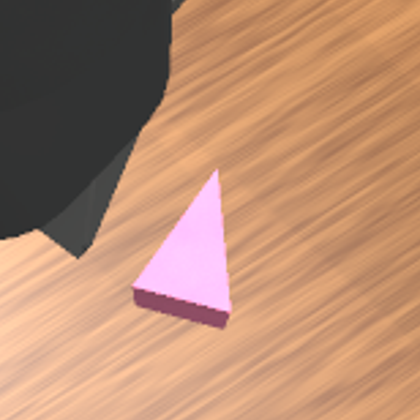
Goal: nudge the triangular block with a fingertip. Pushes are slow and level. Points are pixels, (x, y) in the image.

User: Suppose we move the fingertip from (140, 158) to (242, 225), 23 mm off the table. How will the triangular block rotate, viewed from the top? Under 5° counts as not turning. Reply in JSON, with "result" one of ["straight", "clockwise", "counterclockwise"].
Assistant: {"result": "clockwise"}
